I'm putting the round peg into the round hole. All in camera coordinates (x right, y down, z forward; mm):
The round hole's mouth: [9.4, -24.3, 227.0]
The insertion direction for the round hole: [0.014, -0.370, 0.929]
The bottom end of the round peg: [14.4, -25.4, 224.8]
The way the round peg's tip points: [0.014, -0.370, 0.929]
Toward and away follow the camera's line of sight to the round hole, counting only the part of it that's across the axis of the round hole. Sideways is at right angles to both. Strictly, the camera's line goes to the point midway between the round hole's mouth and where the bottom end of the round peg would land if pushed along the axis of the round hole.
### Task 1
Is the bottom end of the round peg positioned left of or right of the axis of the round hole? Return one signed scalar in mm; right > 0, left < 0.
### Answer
+5
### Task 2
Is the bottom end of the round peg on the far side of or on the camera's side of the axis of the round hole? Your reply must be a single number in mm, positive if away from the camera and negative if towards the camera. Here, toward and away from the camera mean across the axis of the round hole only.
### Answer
-1
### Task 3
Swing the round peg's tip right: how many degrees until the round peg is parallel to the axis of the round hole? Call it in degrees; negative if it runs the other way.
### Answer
0
